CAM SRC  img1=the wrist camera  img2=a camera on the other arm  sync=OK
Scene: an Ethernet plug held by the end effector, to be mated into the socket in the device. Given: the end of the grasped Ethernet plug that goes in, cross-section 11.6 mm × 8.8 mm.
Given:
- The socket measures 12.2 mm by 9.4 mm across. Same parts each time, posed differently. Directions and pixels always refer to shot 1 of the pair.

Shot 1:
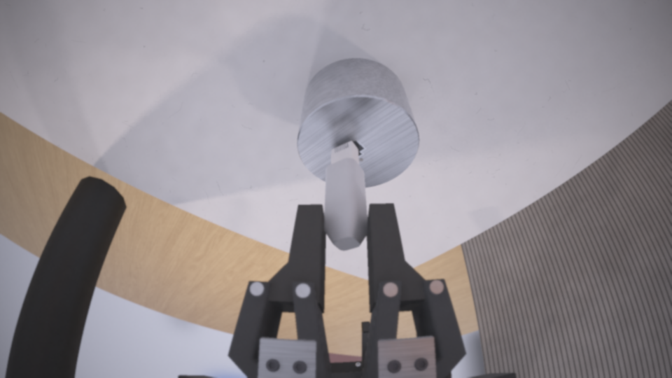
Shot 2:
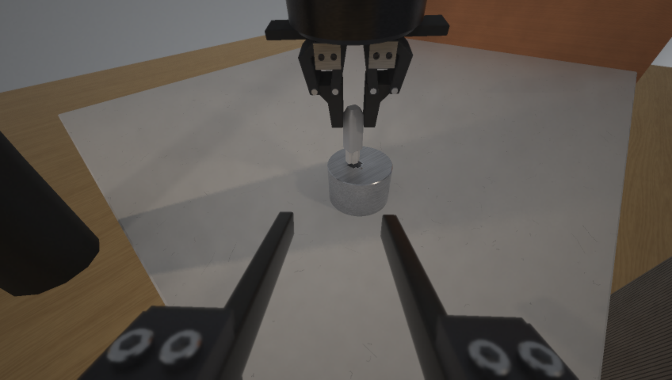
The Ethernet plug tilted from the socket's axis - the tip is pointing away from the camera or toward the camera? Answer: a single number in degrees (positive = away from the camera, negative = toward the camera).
0
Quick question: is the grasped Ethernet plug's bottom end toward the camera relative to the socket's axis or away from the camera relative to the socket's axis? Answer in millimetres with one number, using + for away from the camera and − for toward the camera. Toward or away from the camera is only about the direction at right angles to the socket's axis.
-3
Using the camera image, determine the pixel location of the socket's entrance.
(350, 150)
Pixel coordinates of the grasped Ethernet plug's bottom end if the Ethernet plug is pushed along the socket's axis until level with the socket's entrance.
(344, 146)

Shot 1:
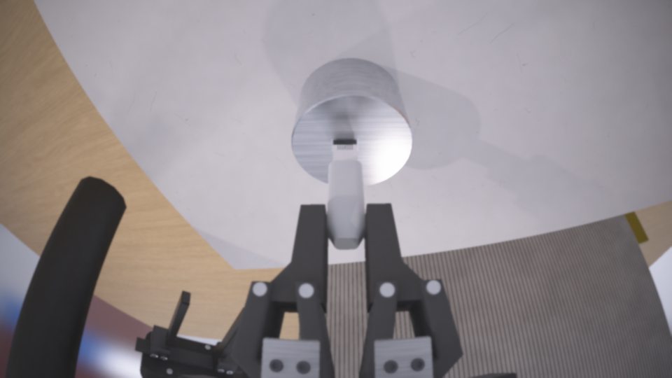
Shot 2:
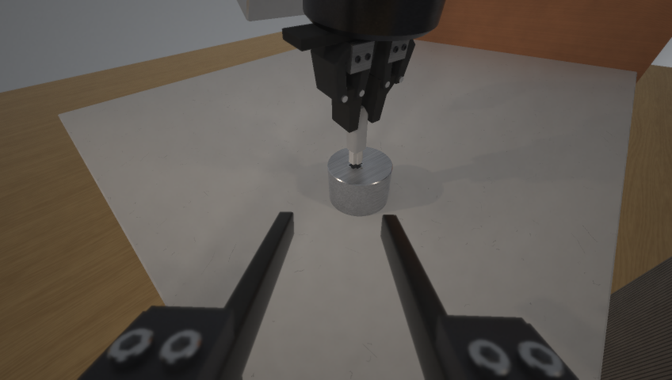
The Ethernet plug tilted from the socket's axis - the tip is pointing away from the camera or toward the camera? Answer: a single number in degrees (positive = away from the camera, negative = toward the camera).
0
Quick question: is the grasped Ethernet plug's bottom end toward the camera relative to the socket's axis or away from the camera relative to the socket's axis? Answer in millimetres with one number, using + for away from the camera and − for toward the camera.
0
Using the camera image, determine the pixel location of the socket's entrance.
(345, 145)
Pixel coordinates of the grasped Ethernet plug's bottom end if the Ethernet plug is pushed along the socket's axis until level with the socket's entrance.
(345, 145)

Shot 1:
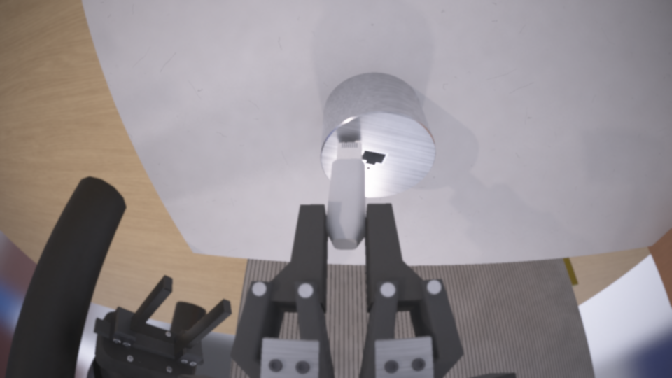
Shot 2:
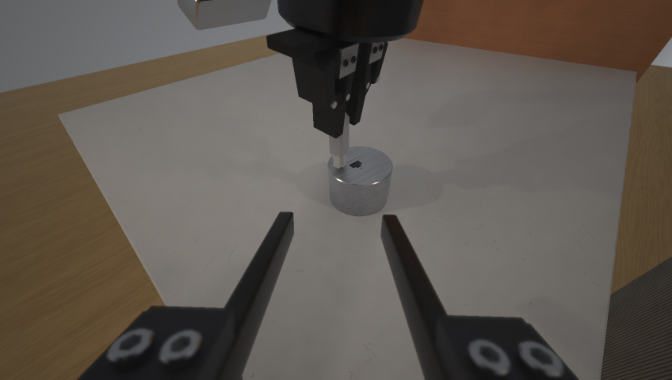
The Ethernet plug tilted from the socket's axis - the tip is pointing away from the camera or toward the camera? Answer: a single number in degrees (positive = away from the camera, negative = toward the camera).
-2
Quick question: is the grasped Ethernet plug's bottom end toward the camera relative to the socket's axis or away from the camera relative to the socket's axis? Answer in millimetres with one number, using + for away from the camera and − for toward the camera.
-11
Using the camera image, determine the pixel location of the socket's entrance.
(373, 156)
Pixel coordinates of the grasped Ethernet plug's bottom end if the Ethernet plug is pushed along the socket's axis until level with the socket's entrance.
(350, 142)

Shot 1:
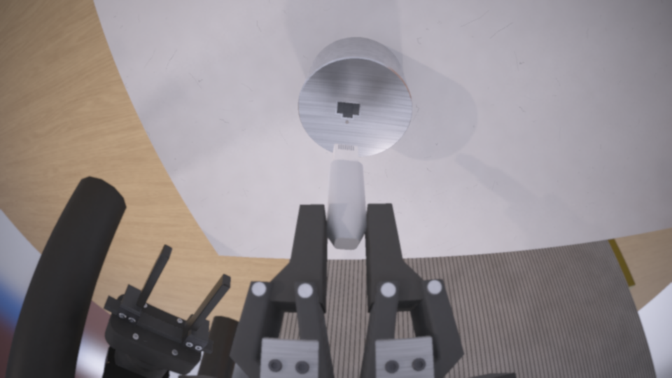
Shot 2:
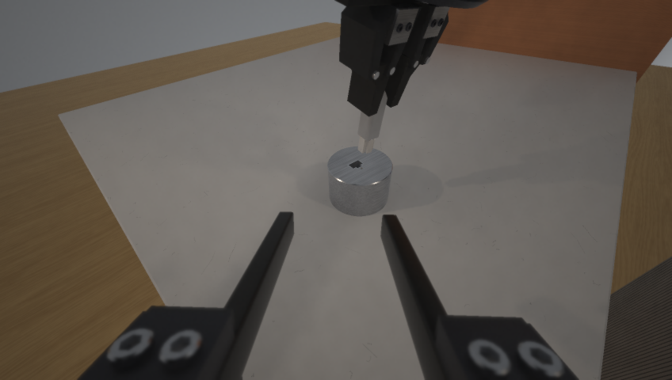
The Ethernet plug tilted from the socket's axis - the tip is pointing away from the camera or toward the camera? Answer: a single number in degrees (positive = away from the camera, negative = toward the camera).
-5
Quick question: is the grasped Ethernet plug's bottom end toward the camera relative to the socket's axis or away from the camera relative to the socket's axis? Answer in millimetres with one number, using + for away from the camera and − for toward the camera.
11
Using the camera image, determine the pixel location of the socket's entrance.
(348, 108)
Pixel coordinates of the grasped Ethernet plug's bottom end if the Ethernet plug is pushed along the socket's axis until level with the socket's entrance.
(347, 126)

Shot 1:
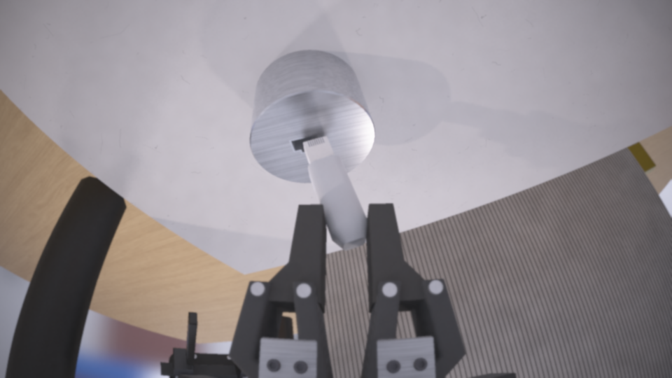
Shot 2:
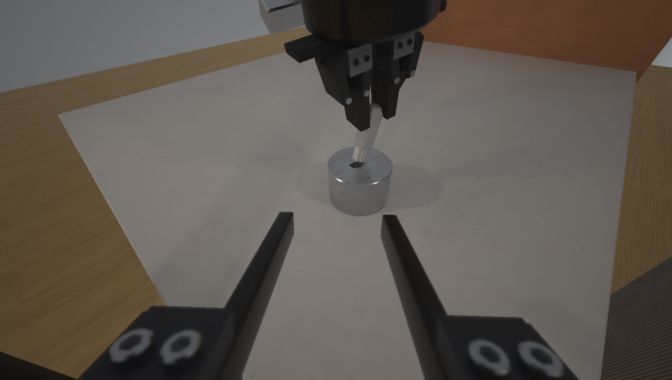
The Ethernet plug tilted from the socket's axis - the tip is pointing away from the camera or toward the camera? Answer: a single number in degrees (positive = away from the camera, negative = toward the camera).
-5
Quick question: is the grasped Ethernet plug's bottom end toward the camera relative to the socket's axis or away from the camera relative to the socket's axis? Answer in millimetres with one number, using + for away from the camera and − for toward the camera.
-2
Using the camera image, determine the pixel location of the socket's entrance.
(304, 143)
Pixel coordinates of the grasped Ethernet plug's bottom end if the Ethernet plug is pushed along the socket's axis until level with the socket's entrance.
(314, 138)

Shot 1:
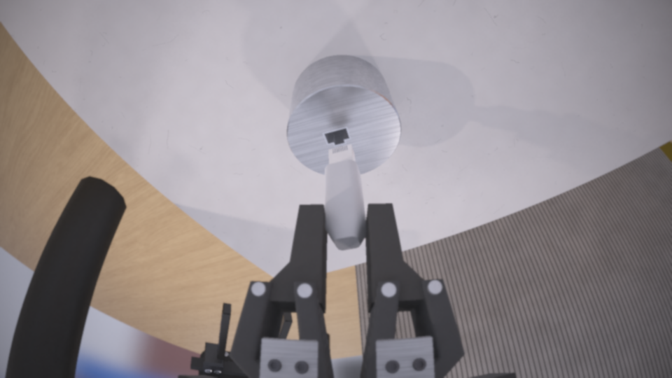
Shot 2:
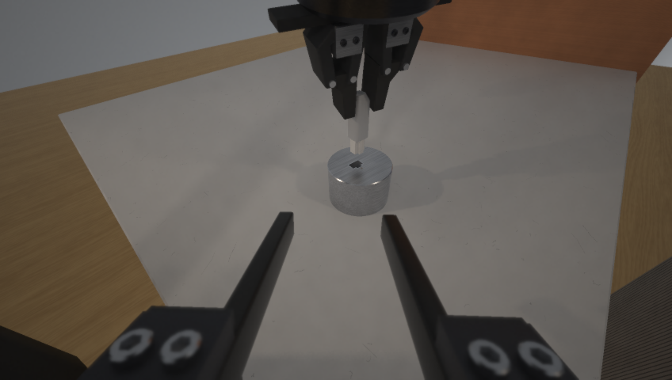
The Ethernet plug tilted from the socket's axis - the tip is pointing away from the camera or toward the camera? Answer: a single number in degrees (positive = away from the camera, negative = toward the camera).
0
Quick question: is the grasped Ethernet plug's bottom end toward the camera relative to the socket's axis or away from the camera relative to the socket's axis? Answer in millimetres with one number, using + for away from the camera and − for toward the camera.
-1
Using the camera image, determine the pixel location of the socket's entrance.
(336, 136)
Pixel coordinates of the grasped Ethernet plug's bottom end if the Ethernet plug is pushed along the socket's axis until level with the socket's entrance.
(340, 134)
